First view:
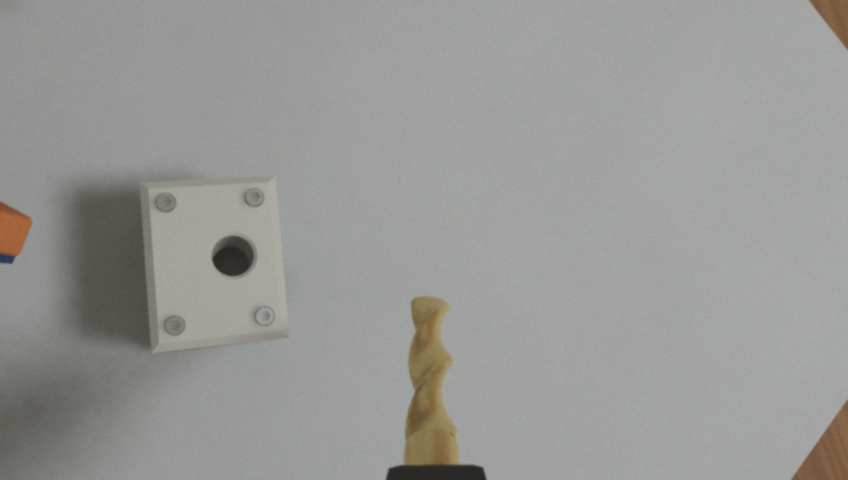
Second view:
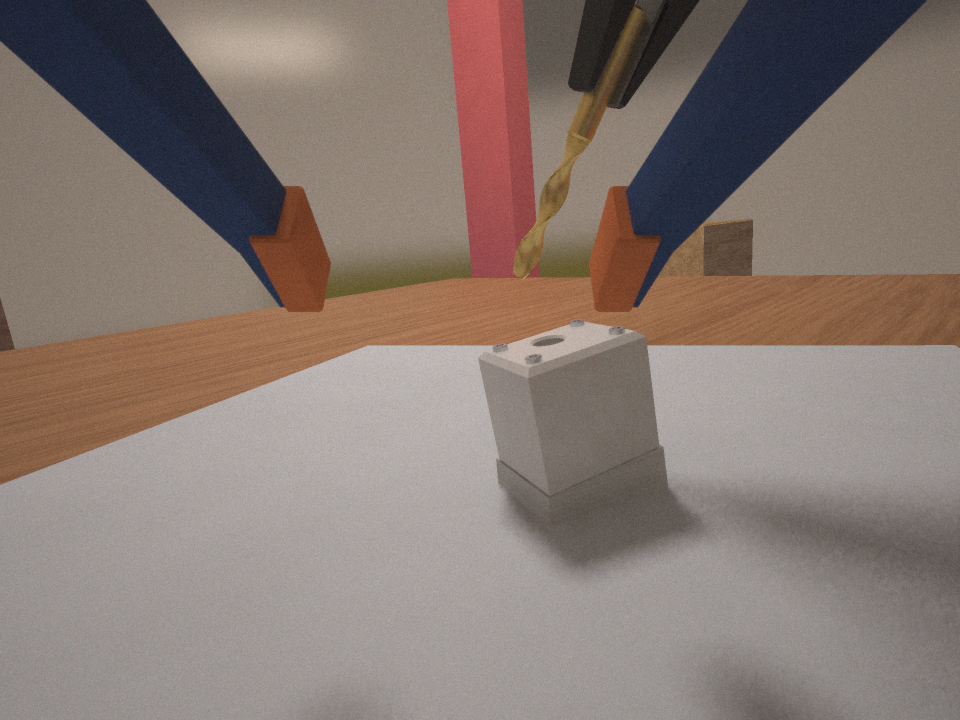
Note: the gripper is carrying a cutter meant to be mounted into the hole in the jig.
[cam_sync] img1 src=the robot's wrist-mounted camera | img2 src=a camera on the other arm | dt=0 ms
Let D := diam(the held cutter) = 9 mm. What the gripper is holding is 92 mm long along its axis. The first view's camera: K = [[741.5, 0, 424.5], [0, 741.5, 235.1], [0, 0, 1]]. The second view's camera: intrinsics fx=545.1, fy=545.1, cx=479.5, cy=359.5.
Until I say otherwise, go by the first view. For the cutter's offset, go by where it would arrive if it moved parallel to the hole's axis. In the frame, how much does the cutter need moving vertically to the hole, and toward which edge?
11.4 mm, toward the top edge

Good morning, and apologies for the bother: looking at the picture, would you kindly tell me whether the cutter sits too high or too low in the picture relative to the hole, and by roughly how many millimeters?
Too low, by 11.4 mm

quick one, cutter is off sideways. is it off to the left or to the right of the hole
to the right

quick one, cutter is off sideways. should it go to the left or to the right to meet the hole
to the left

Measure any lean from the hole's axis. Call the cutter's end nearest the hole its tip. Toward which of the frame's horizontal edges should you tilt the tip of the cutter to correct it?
Toward the bottom edge

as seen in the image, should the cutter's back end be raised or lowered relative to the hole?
it should be raised.

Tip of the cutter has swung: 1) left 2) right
2
